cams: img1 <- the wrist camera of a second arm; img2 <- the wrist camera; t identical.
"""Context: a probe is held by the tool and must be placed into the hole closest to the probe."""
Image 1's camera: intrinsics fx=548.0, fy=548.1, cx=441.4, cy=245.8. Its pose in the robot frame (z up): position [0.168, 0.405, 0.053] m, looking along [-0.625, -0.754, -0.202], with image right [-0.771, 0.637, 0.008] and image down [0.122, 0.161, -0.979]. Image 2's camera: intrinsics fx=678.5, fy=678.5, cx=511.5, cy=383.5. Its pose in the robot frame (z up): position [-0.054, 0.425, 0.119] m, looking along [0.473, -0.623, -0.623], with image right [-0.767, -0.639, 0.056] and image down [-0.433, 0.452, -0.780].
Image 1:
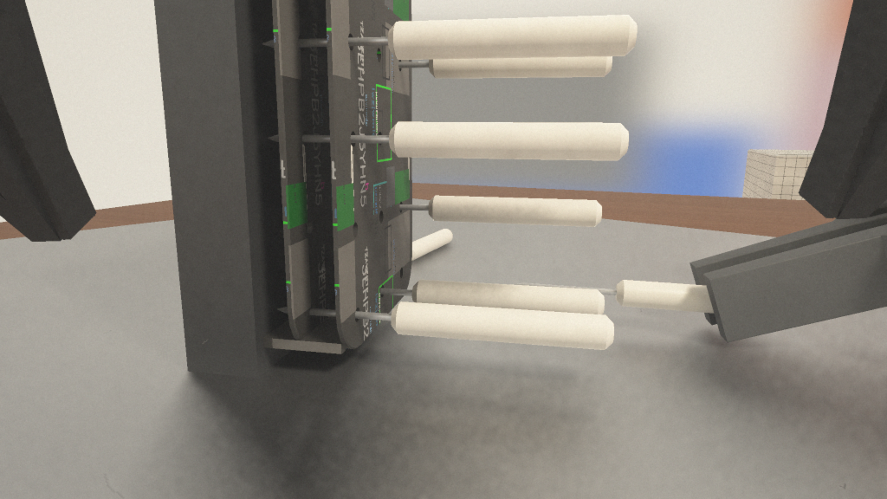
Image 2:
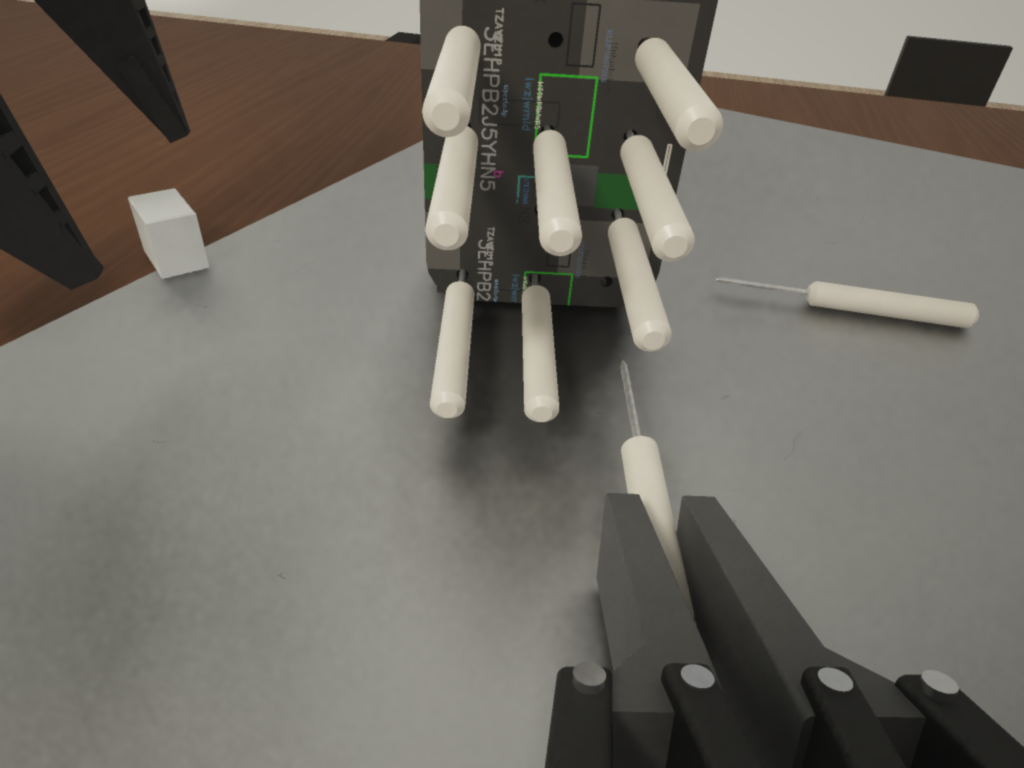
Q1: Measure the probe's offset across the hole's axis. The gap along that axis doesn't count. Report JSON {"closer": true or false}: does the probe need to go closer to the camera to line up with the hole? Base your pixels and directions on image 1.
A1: {"closer": true}
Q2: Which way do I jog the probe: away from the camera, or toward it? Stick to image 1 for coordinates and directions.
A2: toward
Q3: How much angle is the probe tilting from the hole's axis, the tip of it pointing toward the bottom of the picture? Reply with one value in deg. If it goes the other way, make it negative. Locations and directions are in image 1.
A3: -1
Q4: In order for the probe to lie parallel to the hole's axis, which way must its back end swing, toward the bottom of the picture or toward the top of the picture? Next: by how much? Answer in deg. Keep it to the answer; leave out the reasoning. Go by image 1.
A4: Up, 1 degree
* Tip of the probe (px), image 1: [514, 284]
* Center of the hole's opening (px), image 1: [401, 272]
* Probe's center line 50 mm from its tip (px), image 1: [656, 295]
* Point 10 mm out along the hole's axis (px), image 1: [427, 274]
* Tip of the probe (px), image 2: [622, 359]
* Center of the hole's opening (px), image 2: [606, 281]
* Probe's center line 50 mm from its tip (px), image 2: [645, 482]
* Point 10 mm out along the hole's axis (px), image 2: [609, 296]
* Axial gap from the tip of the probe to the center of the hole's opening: 43.0 mm
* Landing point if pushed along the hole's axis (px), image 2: [607, 287]
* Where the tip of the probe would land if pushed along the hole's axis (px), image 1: [401, 278]
